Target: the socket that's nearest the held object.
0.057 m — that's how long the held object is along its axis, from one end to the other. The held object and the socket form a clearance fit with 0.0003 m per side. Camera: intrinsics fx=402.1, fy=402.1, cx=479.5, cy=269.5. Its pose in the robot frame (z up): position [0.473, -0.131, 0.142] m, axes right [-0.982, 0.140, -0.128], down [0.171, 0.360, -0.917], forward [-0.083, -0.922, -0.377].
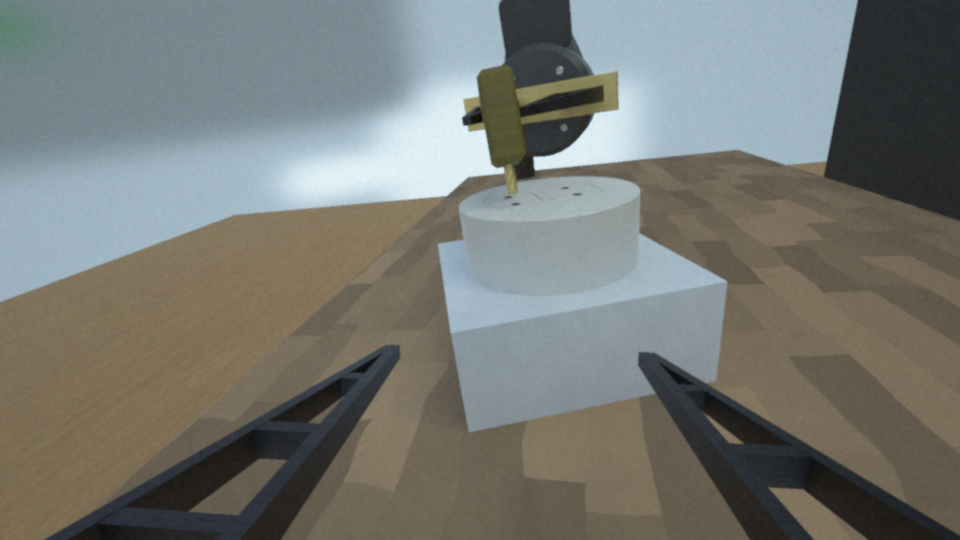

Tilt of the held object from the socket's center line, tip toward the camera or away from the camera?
Toward
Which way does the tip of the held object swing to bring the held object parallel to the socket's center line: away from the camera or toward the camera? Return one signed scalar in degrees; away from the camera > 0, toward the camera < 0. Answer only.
12
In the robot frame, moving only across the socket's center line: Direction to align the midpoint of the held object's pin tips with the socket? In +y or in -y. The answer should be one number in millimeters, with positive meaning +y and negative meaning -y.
-7
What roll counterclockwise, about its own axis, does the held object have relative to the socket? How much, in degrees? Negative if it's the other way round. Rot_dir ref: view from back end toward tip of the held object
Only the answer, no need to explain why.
-8
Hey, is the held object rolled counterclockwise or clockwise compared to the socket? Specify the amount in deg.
Clockwise, 8°
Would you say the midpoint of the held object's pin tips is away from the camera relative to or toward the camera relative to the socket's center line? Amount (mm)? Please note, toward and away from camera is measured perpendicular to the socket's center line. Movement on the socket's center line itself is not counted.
Unclear from this view: probably between 9 mm toward and 1 mm away. I'd look again from closer, or from another side.
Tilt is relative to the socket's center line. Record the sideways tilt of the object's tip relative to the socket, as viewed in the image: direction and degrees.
Right, 4°
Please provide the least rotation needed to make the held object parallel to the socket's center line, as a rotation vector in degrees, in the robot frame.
[-12, -2, 0]
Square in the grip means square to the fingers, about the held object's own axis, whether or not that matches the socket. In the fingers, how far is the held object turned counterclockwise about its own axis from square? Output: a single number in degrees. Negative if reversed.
19
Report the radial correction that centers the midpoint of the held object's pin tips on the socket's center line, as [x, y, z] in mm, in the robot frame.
[-0.4, -7.2, 0.0]
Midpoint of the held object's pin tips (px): [513, 193]
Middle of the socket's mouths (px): [511, 200]
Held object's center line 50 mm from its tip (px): [495, 93]
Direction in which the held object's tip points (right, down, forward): [0.19, 0.97, 0.18]
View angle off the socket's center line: 77°
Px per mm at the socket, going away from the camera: 0.4
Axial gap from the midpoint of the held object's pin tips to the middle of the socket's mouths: 5 mm
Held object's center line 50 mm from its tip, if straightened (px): [502, 89]
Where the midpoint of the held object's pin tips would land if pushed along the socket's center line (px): [514, 203]
